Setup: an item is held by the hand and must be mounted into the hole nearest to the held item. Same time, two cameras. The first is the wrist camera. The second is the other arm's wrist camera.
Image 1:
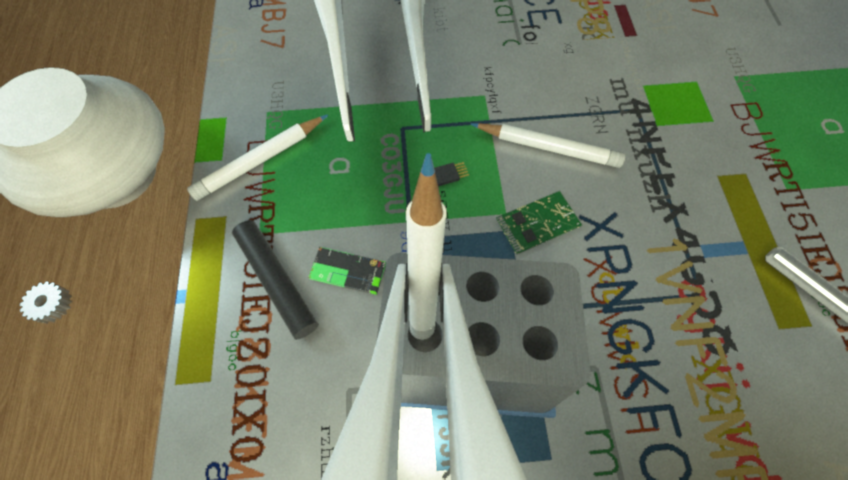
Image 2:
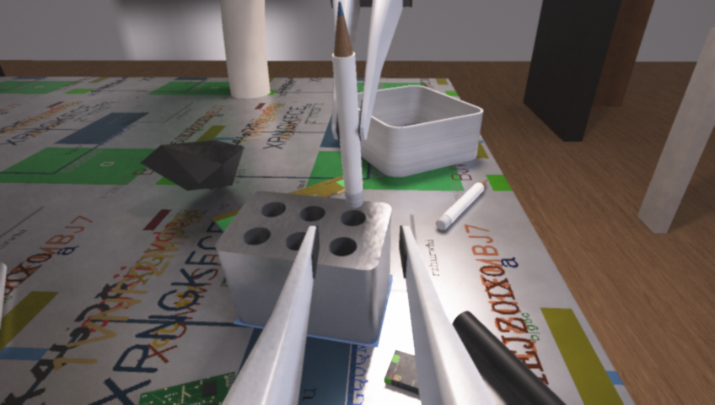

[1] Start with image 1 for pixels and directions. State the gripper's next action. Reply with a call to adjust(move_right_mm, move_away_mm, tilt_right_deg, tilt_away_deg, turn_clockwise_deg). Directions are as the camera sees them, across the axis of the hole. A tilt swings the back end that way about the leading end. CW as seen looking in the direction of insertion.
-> adjust(1.3, 0.5, -1, -1, 0)
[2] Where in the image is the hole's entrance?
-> (425, 334)
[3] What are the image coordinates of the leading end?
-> (422, 328)
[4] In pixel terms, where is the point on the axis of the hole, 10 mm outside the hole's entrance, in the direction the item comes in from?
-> (425, 327)
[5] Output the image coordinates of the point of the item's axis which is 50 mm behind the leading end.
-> (424, 276)
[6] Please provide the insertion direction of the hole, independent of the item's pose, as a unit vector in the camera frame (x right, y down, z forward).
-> [0.00, 0.50, 0.86]
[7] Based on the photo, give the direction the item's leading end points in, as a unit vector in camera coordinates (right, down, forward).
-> [-0.02, 0.52, 0.85]
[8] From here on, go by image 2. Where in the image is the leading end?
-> (354, 203)
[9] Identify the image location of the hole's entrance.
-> (353, 217)
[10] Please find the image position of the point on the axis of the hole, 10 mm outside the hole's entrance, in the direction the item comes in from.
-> (352, 204)
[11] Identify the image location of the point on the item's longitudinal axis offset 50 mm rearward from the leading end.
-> (349, 128)
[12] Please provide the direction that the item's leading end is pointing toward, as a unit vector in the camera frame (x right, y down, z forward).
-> [0.05, 0.79, 0.61]
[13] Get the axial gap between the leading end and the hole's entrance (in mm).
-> 10.6 mm
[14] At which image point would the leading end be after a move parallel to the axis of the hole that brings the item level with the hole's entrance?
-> (355, 217)
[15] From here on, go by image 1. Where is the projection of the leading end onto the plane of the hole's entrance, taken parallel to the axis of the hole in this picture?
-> (422, 336)
